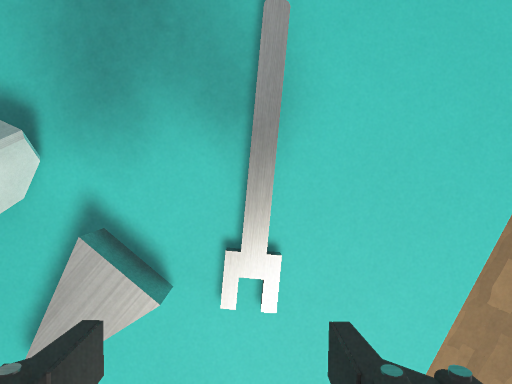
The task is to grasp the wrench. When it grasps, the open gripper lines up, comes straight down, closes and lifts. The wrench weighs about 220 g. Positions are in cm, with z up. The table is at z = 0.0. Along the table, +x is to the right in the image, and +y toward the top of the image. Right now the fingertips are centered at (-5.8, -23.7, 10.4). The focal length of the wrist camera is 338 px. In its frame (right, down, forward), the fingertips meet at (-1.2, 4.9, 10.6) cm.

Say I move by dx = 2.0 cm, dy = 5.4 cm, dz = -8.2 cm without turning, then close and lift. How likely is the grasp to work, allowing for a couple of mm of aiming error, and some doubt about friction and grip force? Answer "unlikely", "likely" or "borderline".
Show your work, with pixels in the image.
Open fingertips: (203, 174) and (331, 176)
Their height above the table: 2.2 cm
Way in: clear.
Between the pads: nothing. They close 1.3 cm short of it.
Answer: unlikely

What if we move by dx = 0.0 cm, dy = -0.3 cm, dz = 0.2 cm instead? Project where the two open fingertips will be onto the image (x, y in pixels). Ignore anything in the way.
(101, 359) and (329, 360)
